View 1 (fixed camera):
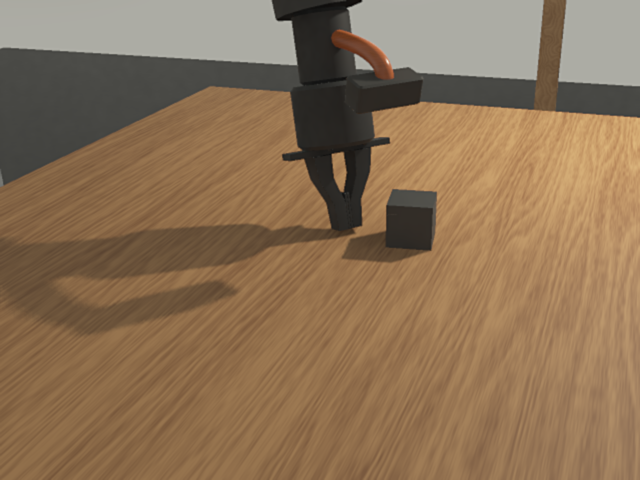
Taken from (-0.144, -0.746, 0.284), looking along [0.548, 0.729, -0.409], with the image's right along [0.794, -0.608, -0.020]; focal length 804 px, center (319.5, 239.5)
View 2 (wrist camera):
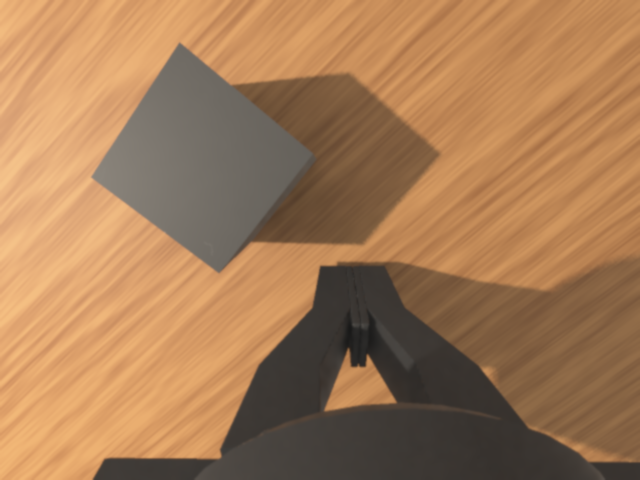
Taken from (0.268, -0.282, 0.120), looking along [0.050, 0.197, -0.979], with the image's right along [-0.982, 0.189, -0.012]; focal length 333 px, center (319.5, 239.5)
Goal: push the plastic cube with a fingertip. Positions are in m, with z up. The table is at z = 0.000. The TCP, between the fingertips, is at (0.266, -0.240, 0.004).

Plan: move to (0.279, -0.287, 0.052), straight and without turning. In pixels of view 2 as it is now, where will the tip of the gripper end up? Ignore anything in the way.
(268, 157)

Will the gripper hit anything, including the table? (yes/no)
yes
